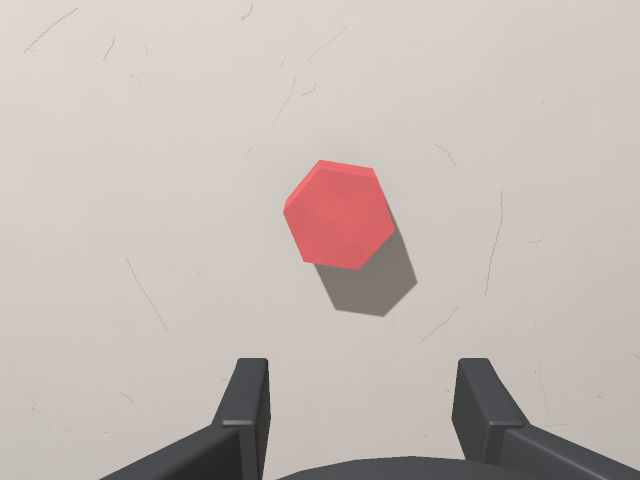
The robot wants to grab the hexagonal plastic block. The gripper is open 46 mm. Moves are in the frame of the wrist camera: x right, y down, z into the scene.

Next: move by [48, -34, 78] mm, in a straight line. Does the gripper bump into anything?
No

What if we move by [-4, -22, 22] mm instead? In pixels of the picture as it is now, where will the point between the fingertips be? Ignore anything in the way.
[342, 291]
